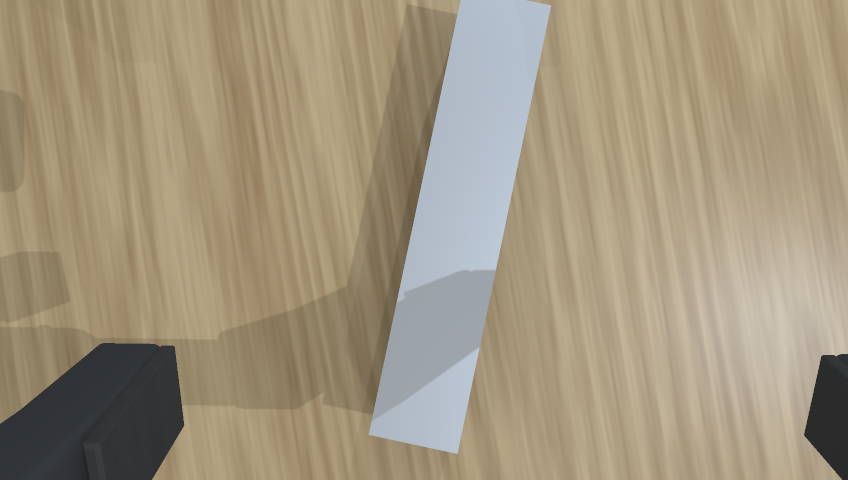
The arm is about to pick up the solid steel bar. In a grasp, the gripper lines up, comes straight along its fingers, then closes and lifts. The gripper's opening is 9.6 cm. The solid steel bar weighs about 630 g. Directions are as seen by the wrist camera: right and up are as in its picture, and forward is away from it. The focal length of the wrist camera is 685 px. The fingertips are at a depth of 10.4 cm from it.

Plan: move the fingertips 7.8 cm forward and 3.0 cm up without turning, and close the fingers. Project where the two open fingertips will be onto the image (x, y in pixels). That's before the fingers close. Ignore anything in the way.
[283, 211] and [643, 216]

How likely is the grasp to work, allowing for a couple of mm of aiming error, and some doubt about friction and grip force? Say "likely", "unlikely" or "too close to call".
unlikely

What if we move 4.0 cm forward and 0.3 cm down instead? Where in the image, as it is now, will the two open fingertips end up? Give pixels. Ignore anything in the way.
[247, 358] and [704, 365]

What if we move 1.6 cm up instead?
[180, 282] and [810, 291]

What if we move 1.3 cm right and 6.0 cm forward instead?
[321, 332] and [722, 338]

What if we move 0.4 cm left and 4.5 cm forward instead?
[235, 341] and [675, 347]
